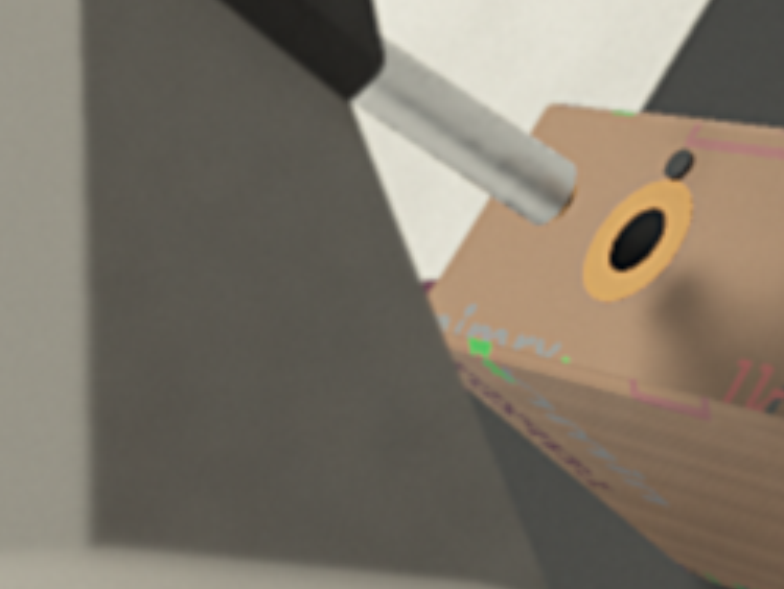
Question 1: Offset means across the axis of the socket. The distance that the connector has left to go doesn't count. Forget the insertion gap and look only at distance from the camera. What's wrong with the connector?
Too close to the camera.
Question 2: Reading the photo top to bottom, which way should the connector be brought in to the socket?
Toward the top
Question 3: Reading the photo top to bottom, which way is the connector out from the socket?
Toward the bottom
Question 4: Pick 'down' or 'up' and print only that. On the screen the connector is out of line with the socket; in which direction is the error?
down
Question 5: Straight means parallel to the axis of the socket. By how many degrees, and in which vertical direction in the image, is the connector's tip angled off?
6.4° up
